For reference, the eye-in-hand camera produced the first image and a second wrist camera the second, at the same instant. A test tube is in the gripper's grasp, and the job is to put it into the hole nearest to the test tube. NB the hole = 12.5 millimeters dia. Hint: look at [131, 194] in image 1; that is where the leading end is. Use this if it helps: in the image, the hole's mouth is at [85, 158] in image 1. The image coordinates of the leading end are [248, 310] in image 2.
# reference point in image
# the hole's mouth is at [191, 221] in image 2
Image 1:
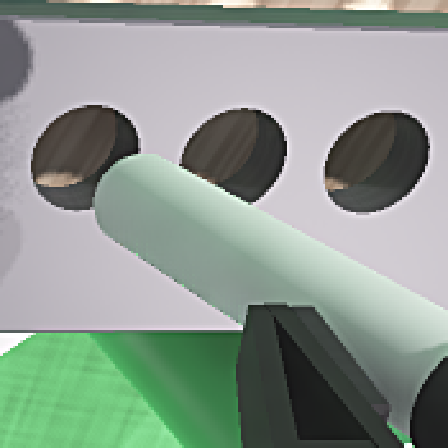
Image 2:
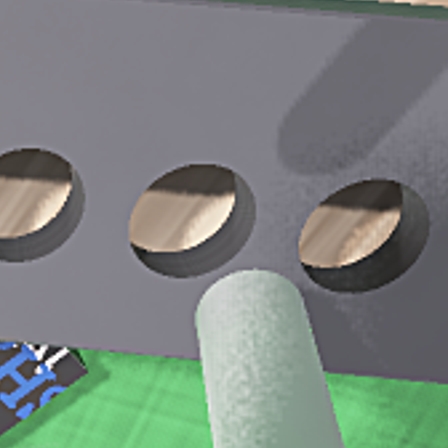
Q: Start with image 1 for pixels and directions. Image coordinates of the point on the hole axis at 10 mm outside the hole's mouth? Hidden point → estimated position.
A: [117, 192]

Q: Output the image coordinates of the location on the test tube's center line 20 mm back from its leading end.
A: [253, 268]

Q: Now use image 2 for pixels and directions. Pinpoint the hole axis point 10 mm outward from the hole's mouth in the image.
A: [218, 257]

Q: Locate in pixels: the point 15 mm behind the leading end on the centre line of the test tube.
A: [263, 384]

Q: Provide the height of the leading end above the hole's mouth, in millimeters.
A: 17.0 mm

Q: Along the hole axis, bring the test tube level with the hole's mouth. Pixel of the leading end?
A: [201, 245]

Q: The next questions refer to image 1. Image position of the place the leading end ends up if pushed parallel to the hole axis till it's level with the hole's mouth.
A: [75, 137]

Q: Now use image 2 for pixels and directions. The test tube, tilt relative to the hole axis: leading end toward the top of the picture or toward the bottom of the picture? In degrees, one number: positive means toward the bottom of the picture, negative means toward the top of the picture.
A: -2

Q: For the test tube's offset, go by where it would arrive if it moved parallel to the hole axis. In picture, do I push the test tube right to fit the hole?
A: No

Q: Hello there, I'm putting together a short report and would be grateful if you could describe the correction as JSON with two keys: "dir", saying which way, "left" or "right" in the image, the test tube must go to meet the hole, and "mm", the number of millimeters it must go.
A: {"dir": "left", "mm": 1.5}

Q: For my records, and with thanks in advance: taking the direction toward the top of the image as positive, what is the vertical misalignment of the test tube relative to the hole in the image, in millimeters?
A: -2.6 mm

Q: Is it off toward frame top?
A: No
